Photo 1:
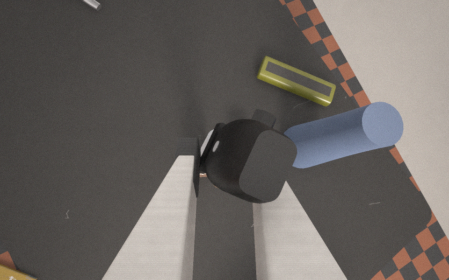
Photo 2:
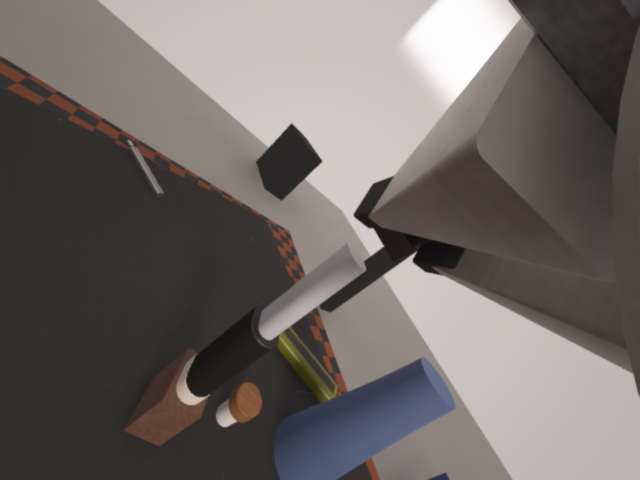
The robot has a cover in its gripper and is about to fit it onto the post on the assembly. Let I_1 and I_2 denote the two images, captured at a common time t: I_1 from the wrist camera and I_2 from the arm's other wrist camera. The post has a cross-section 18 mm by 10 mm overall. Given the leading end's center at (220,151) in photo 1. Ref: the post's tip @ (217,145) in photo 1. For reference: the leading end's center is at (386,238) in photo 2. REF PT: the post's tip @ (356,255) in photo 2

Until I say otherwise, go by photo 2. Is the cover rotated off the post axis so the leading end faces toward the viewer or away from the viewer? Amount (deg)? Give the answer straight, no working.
Away, 6 deg
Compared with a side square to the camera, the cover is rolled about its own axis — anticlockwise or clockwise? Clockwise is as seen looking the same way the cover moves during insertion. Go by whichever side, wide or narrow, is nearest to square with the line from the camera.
Anticlockwise
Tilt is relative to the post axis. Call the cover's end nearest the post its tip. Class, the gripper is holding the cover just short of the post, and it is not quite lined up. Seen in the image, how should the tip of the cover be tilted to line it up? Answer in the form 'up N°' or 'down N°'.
down 10°
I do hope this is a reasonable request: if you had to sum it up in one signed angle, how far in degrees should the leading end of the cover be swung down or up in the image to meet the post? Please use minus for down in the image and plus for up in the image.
-10°
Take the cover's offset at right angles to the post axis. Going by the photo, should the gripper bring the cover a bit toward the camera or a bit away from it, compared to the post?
A bit away from the camera, 3.9 mm.
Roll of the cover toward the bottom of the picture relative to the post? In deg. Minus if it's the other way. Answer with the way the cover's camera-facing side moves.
-27
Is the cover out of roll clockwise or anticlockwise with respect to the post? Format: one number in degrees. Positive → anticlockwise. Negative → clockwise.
-27
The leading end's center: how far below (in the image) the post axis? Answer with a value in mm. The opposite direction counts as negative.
2.0
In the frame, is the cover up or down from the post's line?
It's down from the line in the frame.
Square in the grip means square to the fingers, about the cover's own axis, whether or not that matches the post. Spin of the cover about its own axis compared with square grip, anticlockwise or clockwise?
Clockwise
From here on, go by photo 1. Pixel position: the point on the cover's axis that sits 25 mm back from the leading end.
(236,156)
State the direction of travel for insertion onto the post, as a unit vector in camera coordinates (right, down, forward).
[-0.15, 0.15, 0.98]
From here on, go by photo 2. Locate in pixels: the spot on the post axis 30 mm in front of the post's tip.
(416,209)
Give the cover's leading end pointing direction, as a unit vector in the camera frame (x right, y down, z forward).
[-0.77, 0.47, 0.43]
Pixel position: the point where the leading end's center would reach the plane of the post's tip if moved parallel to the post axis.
(357,260)
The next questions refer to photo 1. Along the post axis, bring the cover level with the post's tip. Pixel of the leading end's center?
(216,154)
